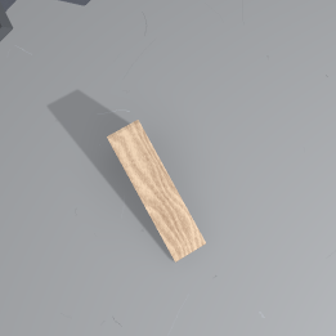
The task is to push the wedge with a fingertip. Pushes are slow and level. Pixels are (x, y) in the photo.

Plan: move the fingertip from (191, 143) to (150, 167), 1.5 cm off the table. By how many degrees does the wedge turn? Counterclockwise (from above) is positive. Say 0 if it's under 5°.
12
